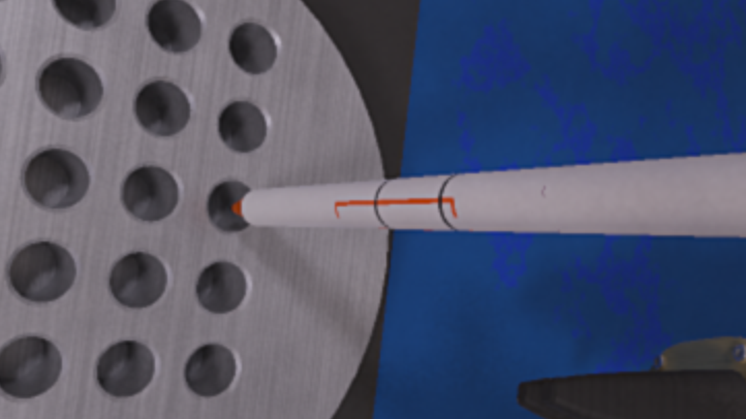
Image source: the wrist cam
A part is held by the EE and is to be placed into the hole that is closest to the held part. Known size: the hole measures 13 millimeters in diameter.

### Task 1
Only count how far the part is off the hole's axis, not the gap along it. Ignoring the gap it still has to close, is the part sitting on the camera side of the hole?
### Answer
Yes
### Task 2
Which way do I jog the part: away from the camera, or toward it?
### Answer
away
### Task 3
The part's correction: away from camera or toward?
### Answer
Away from the camera.
